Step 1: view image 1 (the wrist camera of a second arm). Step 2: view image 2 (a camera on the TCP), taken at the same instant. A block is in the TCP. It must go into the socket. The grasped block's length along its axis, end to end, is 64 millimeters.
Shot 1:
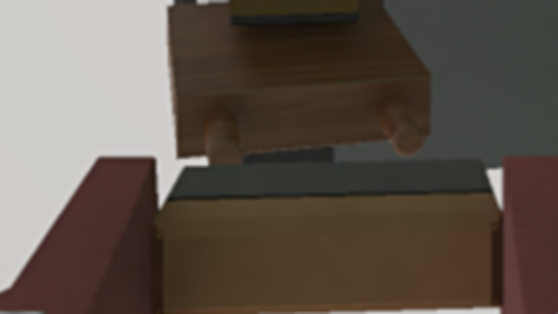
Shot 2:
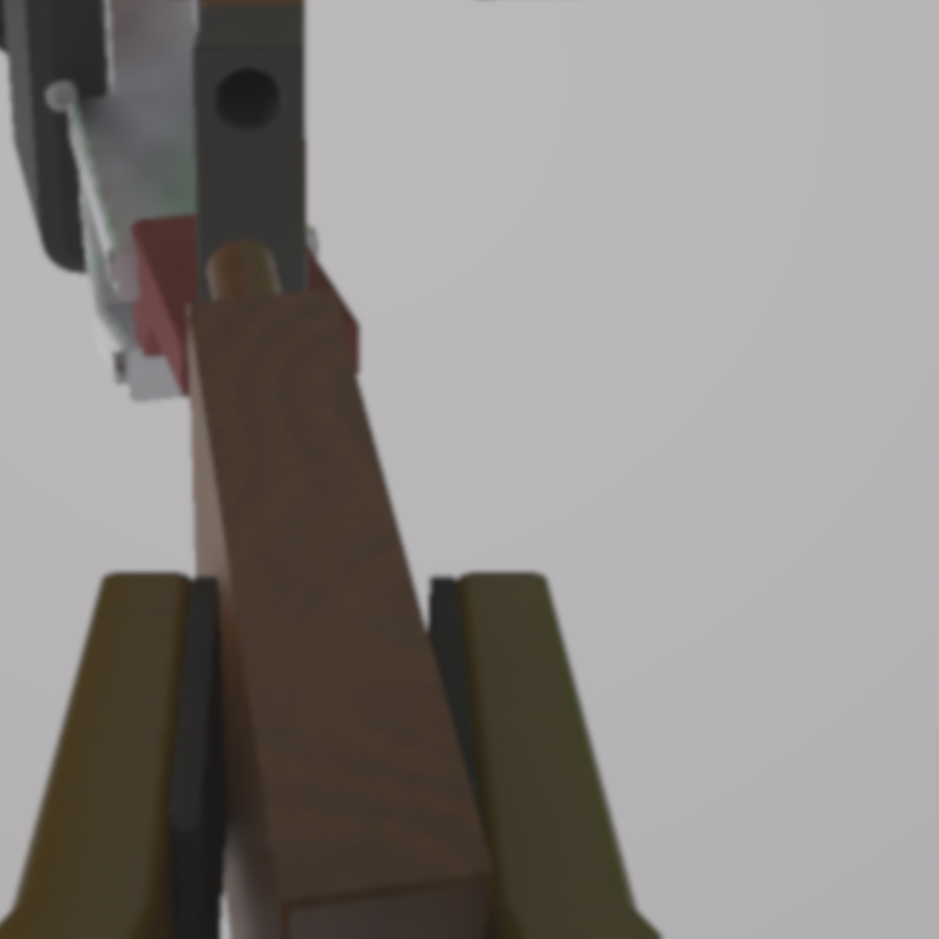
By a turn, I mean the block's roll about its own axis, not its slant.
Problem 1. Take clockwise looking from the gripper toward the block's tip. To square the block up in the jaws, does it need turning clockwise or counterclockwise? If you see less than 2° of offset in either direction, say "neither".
neither
